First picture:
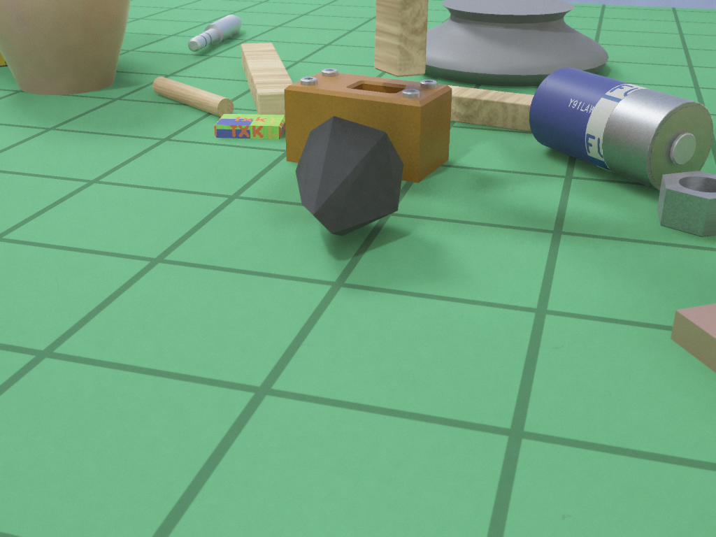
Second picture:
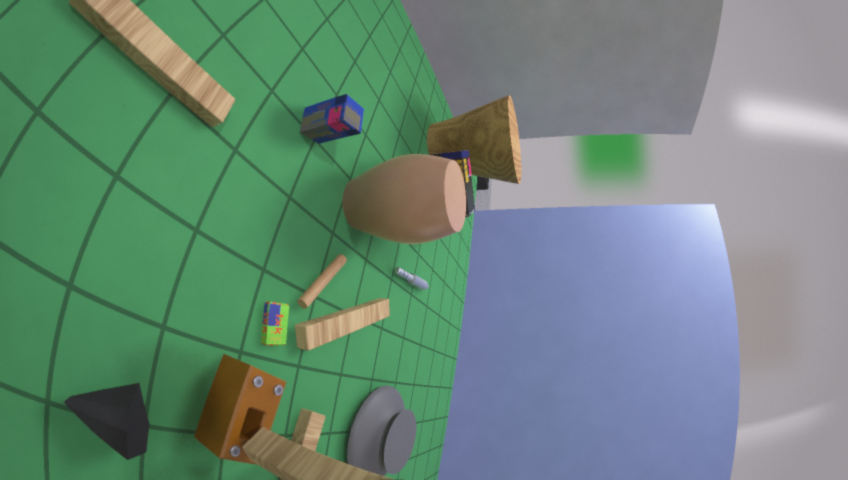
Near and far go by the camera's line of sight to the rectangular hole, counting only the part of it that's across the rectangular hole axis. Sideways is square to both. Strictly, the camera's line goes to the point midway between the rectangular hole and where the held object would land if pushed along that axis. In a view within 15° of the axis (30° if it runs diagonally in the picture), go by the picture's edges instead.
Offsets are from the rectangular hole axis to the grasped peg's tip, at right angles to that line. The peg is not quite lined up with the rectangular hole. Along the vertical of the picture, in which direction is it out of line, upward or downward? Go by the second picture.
Downward
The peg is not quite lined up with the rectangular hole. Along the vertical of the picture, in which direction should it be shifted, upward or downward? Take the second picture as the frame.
Upward
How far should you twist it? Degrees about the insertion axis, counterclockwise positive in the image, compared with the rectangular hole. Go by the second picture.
+37
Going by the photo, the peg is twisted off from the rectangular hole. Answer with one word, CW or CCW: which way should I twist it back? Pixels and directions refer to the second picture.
CCW
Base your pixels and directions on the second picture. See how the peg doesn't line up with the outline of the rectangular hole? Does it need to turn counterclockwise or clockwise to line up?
counterclockwise
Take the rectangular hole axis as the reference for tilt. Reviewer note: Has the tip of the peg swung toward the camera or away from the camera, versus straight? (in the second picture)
The tip has swung 2° toward the camera.
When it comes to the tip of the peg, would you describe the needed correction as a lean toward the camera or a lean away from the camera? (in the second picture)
Away
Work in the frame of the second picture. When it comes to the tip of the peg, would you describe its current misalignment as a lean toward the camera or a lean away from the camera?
Toward
